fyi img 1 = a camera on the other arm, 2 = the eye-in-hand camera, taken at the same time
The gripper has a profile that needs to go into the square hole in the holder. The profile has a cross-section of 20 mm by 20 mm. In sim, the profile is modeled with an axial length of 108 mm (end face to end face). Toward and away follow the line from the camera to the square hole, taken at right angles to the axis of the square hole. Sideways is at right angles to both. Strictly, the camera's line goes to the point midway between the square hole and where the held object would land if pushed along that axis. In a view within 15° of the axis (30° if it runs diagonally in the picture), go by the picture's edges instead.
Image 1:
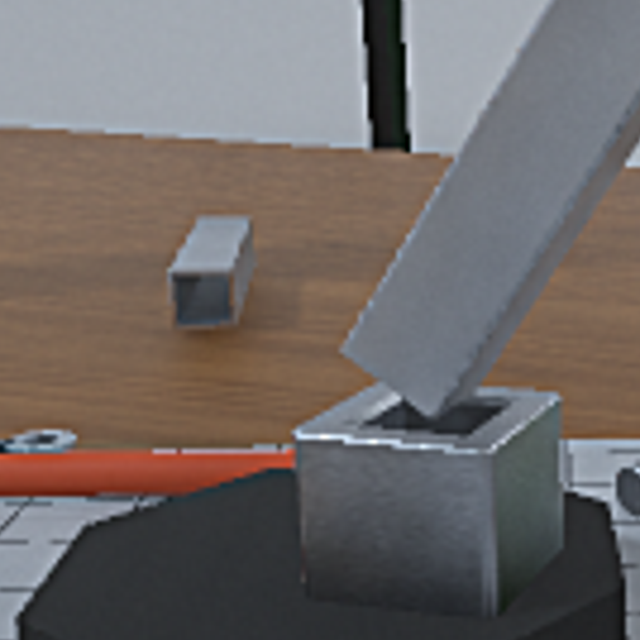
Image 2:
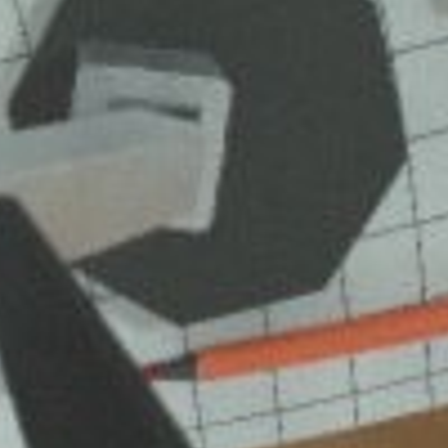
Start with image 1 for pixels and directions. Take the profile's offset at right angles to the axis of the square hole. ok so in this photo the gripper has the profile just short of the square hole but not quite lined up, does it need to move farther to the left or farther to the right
farther to the right

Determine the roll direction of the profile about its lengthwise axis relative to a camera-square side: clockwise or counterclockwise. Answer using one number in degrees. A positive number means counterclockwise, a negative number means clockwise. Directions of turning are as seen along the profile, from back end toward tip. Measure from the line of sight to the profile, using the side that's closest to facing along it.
-13

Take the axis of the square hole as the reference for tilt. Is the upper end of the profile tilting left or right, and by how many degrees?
Right, 29 degrees

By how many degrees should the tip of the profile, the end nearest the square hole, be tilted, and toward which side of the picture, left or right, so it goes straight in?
29° to the right

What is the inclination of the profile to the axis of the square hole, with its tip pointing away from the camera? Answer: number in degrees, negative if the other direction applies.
19

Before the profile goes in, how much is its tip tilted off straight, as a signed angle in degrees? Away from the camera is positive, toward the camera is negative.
+19°

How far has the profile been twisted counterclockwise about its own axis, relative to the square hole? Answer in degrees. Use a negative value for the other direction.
0
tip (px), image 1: (412, 368)
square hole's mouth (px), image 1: (432, 411)
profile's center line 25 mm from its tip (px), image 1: (481, 258)
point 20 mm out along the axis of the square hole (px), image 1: (427, 301)
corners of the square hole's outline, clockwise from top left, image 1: (350, 423), (404, 390), (509, 400), (463, 433)
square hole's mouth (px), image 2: (146, 149)
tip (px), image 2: (163, 161)
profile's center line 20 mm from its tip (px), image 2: (117, 174)
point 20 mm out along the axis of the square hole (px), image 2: (151, 176)
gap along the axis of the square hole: 7.6 mm
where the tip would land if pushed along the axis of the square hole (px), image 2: (160, 151)
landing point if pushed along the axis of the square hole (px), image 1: (414, 409)
